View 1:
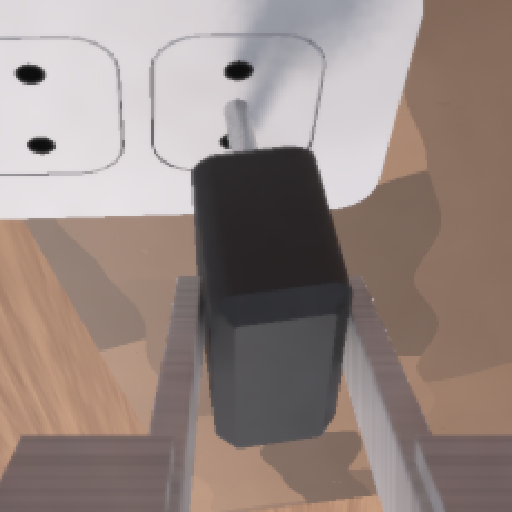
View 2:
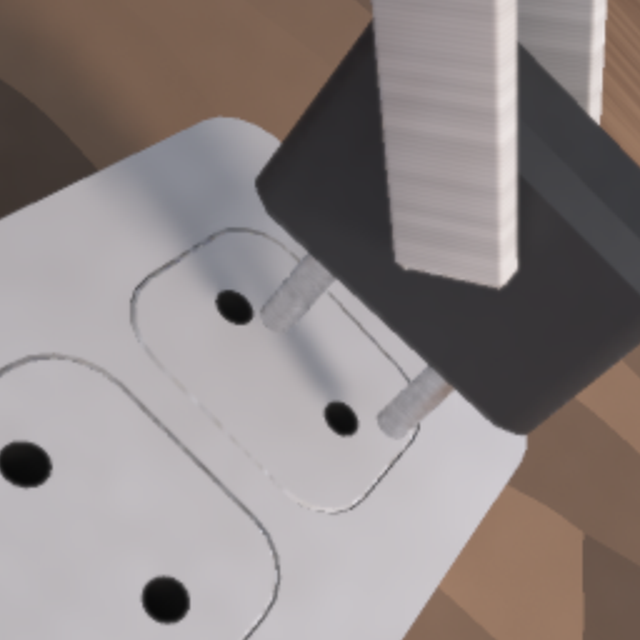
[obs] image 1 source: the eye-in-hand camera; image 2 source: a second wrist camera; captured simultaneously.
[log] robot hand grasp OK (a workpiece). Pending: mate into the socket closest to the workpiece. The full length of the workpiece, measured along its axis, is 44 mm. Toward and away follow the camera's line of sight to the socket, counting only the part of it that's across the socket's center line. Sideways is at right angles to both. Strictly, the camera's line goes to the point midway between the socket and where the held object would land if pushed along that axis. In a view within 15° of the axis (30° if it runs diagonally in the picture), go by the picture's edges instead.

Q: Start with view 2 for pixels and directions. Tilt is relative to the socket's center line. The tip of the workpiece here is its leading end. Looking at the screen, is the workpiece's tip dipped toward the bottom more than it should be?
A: Yes
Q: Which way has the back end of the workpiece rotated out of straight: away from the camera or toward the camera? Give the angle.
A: Away from the camera, 4°
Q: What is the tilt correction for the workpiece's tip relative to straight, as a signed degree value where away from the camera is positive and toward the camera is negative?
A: +4°
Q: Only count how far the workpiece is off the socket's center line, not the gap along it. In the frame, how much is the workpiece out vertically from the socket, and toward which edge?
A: 5 mm, toward the bottom edge
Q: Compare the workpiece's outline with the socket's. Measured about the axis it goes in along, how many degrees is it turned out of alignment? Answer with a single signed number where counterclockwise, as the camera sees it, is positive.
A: +3 degrees
